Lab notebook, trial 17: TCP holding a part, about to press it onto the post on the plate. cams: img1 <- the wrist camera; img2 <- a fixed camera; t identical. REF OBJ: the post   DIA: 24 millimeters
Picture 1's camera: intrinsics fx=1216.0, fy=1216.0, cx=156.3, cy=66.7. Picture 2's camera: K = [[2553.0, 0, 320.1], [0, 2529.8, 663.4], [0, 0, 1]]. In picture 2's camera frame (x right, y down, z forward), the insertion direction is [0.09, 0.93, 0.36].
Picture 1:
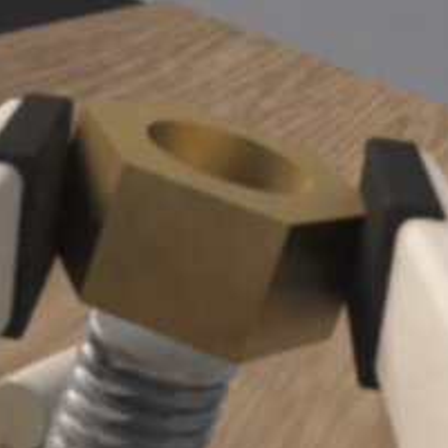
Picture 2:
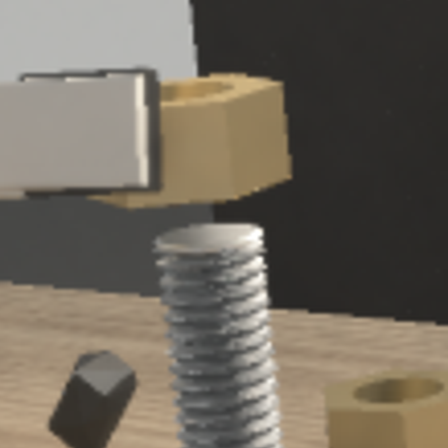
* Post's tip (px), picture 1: [165, 334]
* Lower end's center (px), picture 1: [184, 283]
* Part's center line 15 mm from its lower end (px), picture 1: [217, 190]
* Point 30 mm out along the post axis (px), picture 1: [229, 152]
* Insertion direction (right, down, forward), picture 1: [-0.31, 0.92, 0.23]
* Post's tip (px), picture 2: [207, 234]
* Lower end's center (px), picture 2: [187, 187]
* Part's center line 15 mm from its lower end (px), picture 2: [179, 117]
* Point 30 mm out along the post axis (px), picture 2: [192, 94]
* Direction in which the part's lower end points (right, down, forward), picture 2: [0.09, 0.93, 0.36]
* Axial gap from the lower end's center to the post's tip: 10.1 mm
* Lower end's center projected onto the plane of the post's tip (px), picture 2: [192, 234]
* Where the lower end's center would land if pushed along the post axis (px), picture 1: [162, 345]

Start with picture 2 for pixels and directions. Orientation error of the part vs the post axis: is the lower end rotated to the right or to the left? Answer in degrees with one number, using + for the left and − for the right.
0.0

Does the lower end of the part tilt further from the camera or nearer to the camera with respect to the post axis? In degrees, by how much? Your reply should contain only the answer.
0.0 degrees

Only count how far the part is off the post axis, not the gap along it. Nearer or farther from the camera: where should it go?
nearer

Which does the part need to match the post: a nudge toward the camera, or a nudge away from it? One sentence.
It needs a nudge toward the camera.

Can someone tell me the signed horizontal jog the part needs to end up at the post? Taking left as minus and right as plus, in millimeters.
+3.2 mm

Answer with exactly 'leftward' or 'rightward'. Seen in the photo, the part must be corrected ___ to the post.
rightward

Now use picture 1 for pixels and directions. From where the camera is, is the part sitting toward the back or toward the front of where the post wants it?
front

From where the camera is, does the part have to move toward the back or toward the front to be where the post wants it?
back
